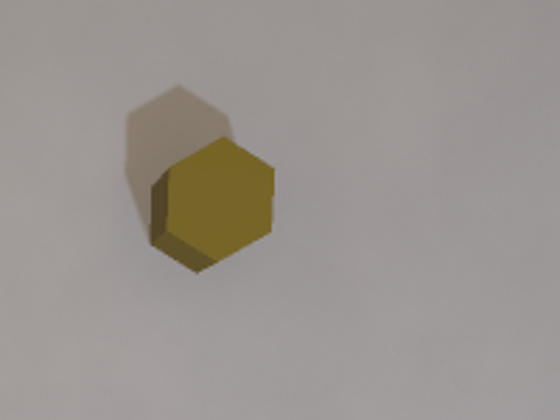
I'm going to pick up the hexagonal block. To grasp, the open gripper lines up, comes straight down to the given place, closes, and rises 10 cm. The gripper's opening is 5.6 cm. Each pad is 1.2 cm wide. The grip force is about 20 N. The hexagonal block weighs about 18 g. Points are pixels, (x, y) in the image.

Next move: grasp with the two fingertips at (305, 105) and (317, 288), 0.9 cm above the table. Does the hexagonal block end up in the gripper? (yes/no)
no
